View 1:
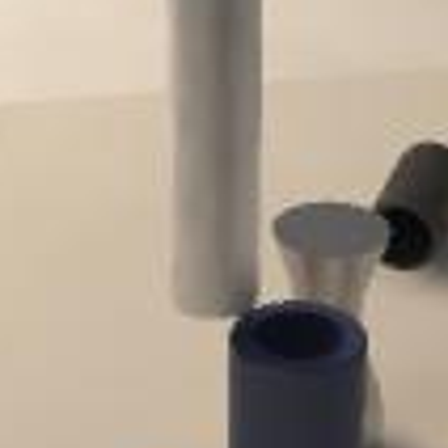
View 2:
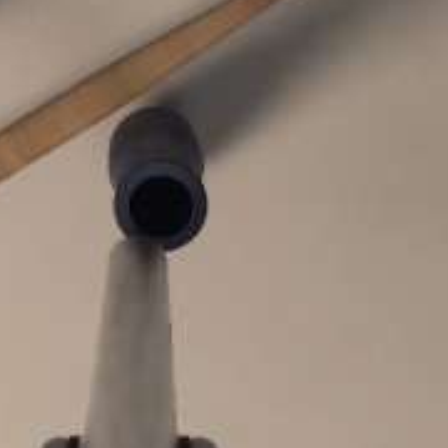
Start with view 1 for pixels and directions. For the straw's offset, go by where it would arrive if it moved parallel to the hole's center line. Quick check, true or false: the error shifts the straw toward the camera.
False
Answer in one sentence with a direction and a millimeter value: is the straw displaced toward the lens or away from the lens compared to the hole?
It is displaced 3.1 mm away from the lens.
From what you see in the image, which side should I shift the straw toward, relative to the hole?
The right
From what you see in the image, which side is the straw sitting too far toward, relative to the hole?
The left
